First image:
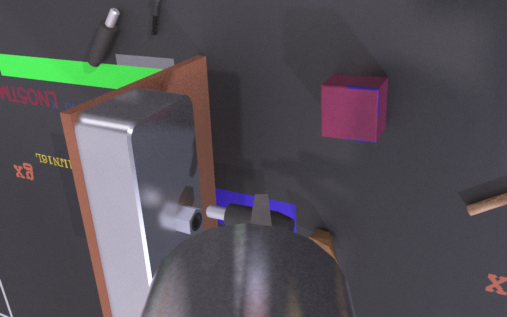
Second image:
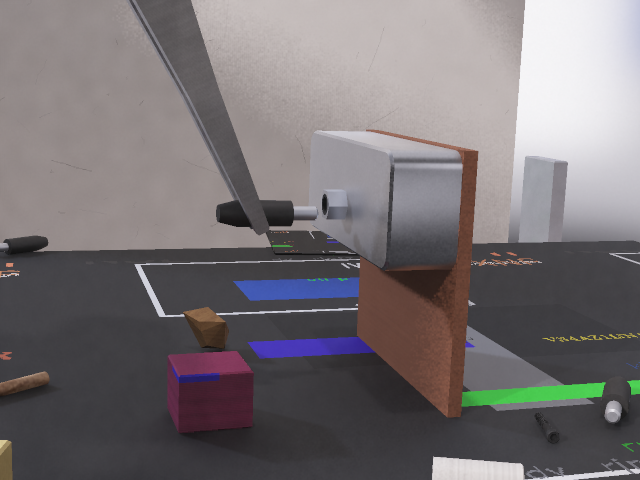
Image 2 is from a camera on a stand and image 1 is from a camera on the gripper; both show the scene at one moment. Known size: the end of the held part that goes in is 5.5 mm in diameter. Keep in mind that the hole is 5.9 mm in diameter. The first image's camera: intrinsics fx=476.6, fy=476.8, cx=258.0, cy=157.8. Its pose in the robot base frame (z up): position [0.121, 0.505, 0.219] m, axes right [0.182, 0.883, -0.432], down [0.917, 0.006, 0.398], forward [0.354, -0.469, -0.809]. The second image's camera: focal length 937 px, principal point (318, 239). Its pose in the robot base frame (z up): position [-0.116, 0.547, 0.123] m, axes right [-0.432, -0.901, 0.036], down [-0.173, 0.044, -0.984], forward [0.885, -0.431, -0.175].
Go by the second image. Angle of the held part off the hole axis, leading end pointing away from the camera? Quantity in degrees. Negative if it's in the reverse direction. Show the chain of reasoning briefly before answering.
If it were straight, the held part would be seen about 75° from end-on
It's seen about 71° from end-on
Its rear end leans 75 - 71 = 4° towards the camera, so its leading end points away from the camera
So: 4
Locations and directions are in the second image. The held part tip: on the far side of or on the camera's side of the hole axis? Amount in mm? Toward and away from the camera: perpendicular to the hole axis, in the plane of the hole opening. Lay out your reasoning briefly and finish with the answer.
The second image: leading end at (316, 213), hole at (324, 204)
The first image: leading end at (208, 210), hole at (196, 221)
Let g be the gap along the axis, d the offset away from the second image's camera, and s the offset downward in the second image
s ≈ 3.6 mm
In the second image it looks 3.2 mm out along the axis: 0.96 g + 0.27 d = 3.2
In the first image it looks -5.9 mm across the axis (down is positive): 0.69 d - 0.73 s = -5.9
Solving: g = 4.7 mm, d = -4.7 mm
So: 4.7 mm to the camera's side
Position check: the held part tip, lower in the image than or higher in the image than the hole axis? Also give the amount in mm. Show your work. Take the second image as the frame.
Leading end at (316, 213), hole at (324, 204)
Gap along the axis ≈ 4.7 mm
Pushed straight in, it lands at (328, 213)
Its miss has a component of 9.0 px down in the image
Scale that way ≈ 2.52 px/mm
Offset = 9.0 / 2.52 = 3.6 mm
So: 3.6 mm lower
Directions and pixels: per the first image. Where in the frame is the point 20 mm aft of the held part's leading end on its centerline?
(248, 218)
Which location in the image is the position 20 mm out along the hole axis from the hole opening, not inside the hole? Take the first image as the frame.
(236, 232)
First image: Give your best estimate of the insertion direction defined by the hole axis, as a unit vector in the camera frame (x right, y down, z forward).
[-0.90, -0.17, 0.40]
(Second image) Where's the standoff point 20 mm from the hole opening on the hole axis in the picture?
(275, 204)
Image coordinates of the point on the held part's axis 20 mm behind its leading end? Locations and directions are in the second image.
(267, 213)
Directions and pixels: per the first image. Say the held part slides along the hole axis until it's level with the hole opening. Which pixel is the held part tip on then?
(199, 208)
